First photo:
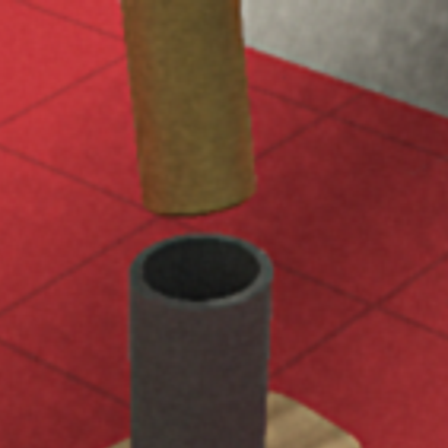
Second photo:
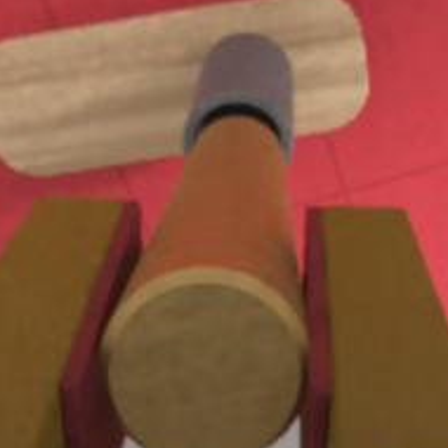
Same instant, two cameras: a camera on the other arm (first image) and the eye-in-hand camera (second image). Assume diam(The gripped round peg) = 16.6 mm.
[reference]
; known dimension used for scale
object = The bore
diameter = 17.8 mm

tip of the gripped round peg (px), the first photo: [199, 202]
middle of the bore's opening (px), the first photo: [200, 268]
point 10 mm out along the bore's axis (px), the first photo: [201, 208]
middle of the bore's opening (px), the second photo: [237, 145]
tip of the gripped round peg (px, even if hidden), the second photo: [237, 160]
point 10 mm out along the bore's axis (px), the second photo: [234, 167]
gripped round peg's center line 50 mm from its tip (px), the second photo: [227, 227]
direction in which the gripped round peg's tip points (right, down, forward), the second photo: [-0.06, -0.17, 0.98]
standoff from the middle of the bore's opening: 10.3 mm
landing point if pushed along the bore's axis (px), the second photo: [240, 138]
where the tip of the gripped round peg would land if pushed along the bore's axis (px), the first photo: [198, 263]
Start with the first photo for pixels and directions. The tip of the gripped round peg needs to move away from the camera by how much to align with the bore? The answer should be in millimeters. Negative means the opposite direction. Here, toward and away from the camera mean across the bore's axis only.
-1.5
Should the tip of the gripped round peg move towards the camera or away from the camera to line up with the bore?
towards
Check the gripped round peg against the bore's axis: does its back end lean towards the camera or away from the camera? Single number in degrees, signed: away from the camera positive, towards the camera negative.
13.7
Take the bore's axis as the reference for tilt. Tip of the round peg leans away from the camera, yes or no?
No
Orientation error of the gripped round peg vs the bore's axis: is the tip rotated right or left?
right
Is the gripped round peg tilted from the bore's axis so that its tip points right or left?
right
